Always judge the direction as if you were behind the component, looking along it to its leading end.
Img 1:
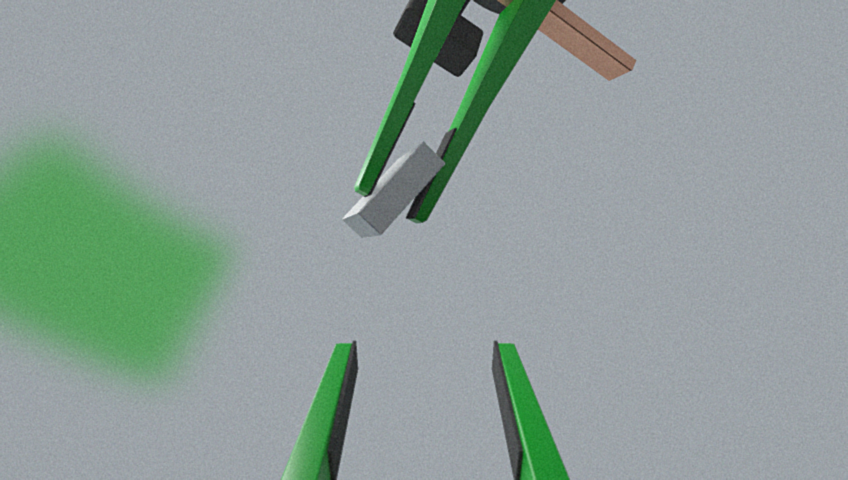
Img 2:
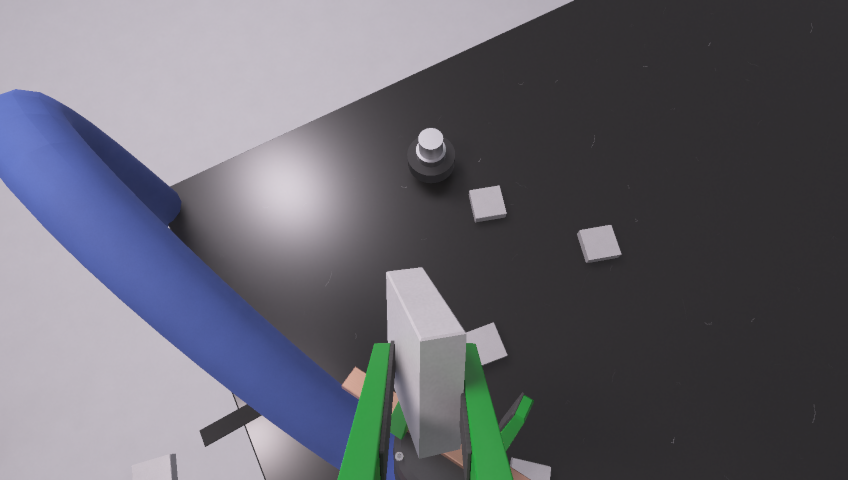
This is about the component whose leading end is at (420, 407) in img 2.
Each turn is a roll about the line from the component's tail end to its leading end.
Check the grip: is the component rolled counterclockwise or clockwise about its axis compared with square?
Counterclockwise

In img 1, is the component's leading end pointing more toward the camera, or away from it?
Toward

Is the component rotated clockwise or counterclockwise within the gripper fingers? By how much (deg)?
17° counterclockwise
